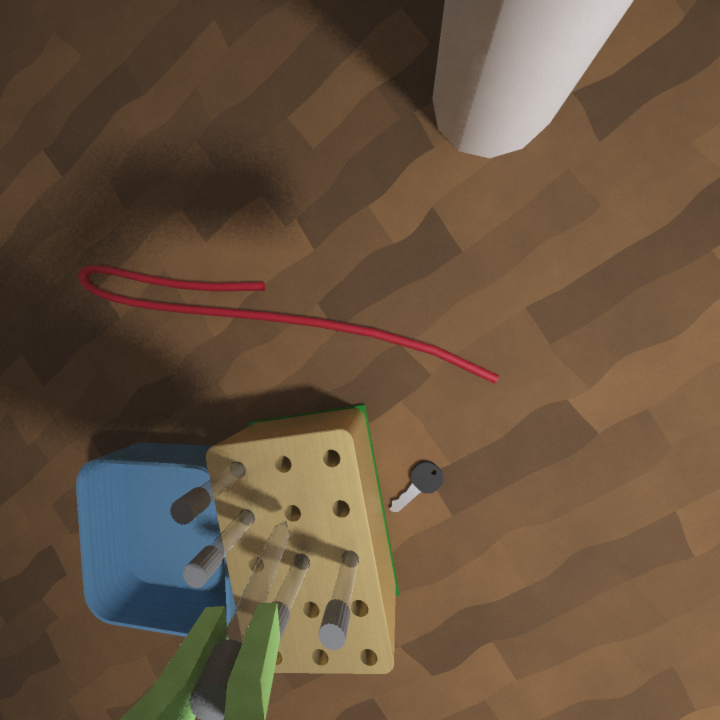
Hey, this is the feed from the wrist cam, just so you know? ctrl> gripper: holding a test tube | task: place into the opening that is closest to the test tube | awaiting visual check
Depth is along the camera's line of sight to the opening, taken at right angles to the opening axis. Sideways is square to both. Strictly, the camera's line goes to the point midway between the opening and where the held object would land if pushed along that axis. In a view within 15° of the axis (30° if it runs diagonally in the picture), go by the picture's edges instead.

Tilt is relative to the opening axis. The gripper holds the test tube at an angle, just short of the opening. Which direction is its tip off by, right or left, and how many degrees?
Left, 7.7 degrees
